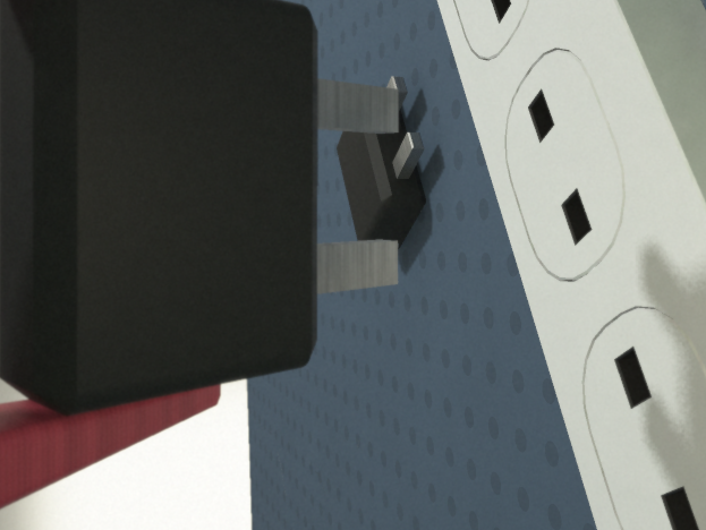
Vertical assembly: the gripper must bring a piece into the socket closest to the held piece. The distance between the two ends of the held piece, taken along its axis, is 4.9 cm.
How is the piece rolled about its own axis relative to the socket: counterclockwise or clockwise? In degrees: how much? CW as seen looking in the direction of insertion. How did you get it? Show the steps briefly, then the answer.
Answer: Across its tip, its midline runs from (391, 282) to (391, 90)
Matched to the socket, that would run from (426, 272) to (359, 107)
So it's rolled about 32° clockwise
Answer: Clockwise, 32 degrees
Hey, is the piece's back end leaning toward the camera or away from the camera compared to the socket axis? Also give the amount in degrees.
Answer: Toward, 21 degrees
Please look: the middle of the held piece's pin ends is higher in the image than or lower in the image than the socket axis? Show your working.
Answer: Tip at (391, 186), socket at (557, 164)
Gap along the axis ≈ 36.9 mm
Pushed straight in, it lands at (596, 182)
Its miss has a component of 18.3 px down in the image
Scale that way ≈ 5.65 px/mm
Offset = 18.3 / 5.65 = 3.2 mm
Answer: Lower
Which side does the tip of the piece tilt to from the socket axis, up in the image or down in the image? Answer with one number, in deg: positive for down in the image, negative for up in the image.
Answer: 1
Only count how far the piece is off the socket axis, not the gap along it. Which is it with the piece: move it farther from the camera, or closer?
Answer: Move it farther from the camera, 12.1 mm.
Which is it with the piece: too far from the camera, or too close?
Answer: Too close to the camera, 12.1 mm.
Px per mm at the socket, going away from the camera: 2.9
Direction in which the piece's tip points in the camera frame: [0.63, 0.00, 0.77]
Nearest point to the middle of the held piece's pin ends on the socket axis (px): (363, 165)
